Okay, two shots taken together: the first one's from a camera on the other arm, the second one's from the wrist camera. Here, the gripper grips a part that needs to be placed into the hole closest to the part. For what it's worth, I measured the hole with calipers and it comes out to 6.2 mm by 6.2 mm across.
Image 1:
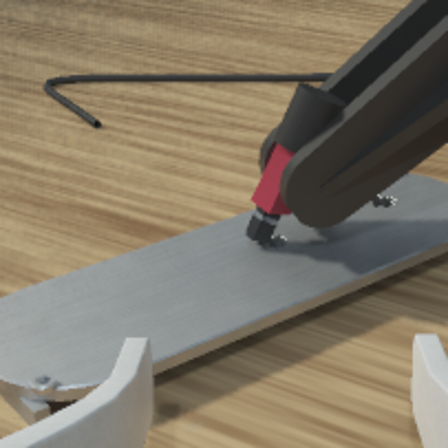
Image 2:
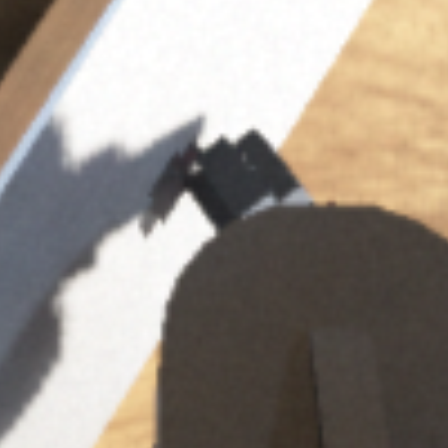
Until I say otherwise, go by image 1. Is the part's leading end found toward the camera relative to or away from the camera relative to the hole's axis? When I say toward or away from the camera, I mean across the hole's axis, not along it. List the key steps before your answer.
Image 1: leading end at (256, 238), hole at (272, 241)
Image 2: leading end at (223, 159), hole at (170, 188)
Let g be the gap along the axis, d the offset away from image 1's camera, and s the offset to the right in image 1
s ≈ -3.7 mm
In image 1 it looks 0.9 mm out along the axis: 0.89 g + 0.46 d = 0.9
In image 2 it looks -3.0 mm across the axis (down is positive): 0.74 d + 0.67 s = -3.0
Solving: g = 1.4 mm, d = -0.7 mm
So: Toward

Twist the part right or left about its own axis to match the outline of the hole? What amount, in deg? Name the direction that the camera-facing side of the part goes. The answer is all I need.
Left, 8 deg

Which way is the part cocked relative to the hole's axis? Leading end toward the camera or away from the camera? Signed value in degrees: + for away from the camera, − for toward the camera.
-8

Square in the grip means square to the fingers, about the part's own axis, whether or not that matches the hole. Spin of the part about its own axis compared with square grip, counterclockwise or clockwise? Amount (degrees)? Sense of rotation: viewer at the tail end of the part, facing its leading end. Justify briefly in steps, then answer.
Across its leading end, its midline runs from (248, 231) to (264, 244)
Square in the fingers, that would run from (252, 232) to (260, 243)
So it's rolled about 28° counterclockwise
So: Counterclockwise, 28 deg

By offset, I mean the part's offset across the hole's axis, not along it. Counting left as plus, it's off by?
3.7 mm

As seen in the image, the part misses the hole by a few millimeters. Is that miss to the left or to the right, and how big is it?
To the left, 3.7 mm

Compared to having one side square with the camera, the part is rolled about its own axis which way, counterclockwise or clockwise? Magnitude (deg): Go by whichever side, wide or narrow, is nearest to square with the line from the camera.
Can't tell exactly from this view: somewhere between 48 deg clockwise and 6 deg clockwise. A closer look or another angle would help.
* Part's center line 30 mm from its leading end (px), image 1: (312, 117)
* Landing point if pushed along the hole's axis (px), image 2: (203, 148)
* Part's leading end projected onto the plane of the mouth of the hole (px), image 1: (256, 243)
